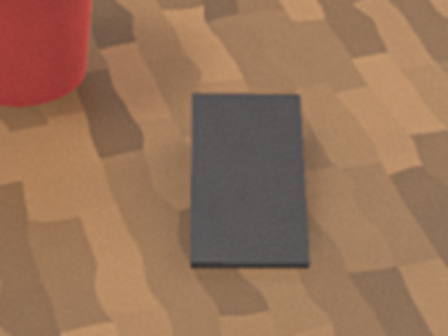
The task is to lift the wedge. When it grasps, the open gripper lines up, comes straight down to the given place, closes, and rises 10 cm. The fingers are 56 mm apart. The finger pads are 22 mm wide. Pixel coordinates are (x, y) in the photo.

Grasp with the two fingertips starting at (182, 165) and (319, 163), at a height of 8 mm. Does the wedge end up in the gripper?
Yes
